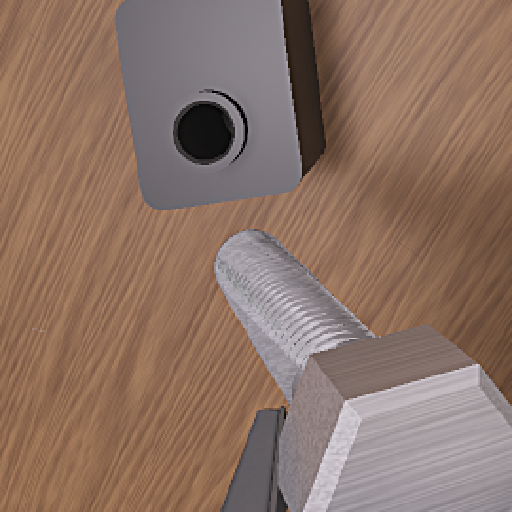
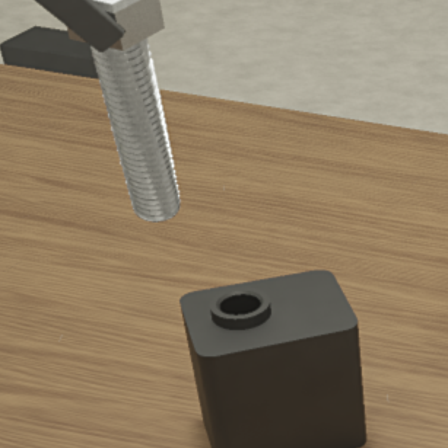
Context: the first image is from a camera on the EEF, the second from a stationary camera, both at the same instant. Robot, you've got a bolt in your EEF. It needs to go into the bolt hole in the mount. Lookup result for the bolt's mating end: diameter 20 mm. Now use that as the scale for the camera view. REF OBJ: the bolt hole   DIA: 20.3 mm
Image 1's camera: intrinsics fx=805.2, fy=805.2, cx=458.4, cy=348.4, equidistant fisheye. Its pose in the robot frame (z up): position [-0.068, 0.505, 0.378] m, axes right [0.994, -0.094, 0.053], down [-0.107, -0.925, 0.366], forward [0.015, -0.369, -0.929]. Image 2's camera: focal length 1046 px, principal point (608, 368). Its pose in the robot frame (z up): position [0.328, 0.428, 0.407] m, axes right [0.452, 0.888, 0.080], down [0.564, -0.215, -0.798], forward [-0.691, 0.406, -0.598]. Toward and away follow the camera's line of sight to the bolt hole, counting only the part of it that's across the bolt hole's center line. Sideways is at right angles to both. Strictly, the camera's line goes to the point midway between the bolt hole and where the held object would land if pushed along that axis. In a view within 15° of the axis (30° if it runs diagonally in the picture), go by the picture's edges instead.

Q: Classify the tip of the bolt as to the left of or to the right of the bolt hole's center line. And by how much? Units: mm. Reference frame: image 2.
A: 28.6 mm left
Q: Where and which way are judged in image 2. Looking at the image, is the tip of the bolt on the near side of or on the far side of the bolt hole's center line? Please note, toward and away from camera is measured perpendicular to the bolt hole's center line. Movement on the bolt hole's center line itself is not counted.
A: near side
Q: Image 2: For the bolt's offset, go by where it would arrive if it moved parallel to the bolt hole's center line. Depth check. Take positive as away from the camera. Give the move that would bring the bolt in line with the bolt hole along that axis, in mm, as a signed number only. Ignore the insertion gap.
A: +29.9
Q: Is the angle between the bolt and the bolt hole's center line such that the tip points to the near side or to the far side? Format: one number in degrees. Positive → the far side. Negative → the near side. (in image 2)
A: 22
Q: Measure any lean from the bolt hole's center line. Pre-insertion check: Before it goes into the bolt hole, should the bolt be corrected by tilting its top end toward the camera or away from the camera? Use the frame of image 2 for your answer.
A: Its top end should be tilted 22° away from the camera.
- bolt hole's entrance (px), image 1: (203, 132)
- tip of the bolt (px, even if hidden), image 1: (250, 264)
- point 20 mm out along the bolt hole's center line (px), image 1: (188, 139)
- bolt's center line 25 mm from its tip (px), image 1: (269, 290)
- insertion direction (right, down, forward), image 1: [-0.05, -0.37, 0.93]
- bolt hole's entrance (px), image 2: (239, 302)
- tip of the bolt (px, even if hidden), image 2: (157, 206)
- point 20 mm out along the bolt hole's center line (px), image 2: (234, 269)
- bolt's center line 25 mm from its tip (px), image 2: (148, 167)
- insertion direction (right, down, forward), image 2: [-0.08, 0.80, 0.60]
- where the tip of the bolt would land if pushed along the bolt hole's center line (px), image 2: (184, 344)
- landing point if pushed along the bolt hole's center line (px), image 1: (290, 208)
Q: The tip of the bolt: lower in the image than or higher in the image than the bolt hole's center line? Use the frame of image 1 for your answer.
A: lower
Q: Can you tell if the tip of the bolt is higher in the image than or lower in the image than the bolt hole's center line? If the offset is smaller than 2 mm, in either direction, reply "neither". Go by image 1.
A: lower
